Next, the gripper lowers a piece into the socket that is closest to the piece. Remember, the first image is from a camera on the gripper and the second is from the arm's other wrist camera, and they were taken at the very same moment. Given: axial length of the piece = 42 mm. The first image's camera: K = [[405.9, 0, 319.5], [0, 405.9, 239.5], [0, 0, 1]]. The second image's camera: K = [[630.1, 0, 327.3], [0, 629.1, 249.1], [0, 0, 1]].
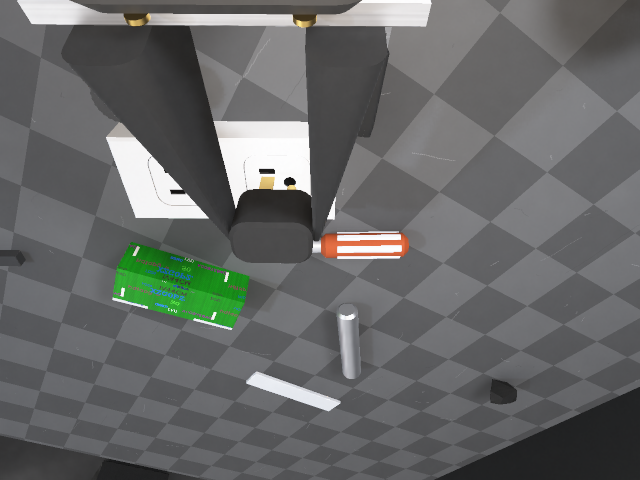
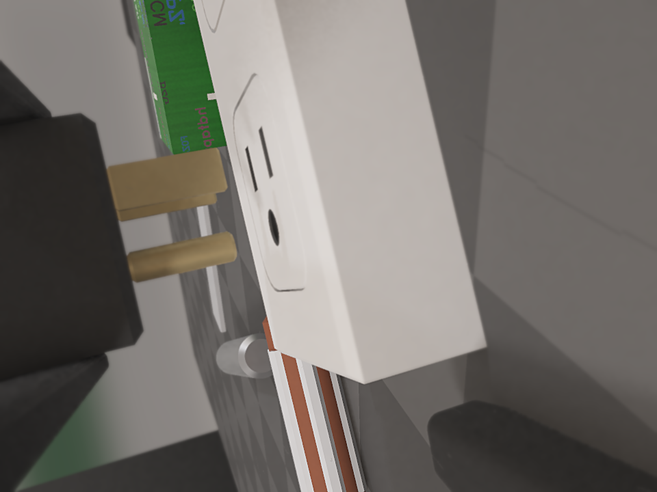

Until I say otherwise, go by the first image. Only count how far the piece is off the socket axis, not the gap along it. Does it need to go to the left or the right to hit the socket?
left

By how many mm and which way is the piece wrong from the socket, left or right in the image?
1.3 mm right

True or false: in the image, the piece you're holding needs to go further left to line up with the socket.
True

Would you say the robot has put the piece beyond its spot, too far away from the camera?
No

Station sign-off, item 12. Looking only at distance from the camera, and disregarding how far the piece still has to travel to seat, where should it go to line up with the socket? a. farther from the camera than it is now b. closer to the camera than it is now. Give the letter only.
a
